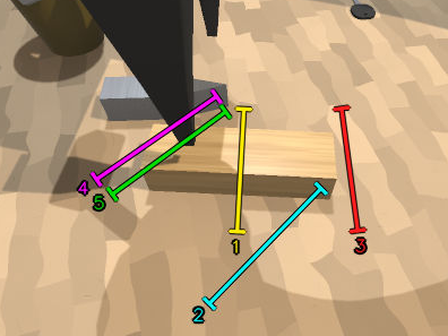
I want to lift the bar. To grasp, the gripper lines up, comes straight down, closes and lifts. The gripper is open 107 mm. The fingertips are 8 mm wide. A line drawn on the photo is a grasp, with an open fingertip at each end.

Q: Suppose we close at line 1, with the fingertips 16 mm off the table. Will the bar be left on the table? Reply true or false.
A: false
